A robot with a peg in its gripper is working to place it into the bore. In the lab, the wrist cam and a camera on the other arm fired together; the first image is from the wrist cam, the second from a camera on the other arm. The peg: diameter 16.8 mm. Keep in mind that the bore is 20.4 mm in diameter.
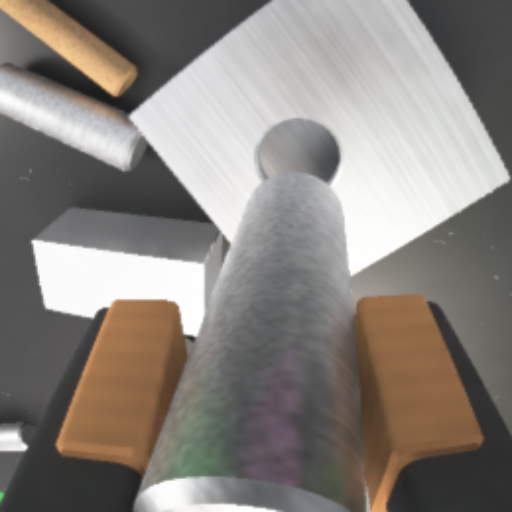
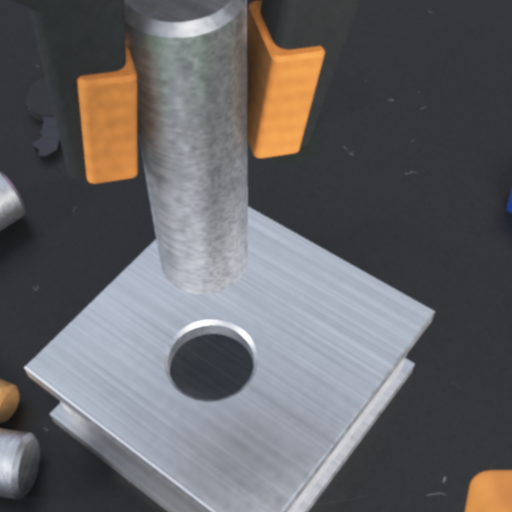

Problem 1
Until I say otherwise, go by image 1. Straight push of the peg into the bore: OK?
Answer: Yes. It's lined up and straight, so guide it straight in.
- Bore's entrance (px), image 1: (298, 159)
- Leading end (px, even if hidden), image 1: (294, 216)
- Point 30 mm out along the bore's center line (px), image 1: (291, 208)
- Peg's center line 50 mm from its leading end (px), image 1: (258, 471)
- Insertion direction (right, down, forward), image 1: [0.13, -0.41, 0.90]
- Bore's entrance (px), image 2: (210, 359)
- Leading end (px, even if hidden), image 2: (204, 262)
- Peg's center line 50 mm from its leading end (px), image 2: (184, 38)
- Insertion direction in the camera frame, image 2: [0.06, 0.51, 0.86]
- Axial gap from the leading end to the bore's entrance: 36.0 mm
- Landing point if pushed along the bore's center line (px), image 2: (212, 355)
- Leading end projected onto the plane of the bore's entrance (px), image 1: (302, 156)
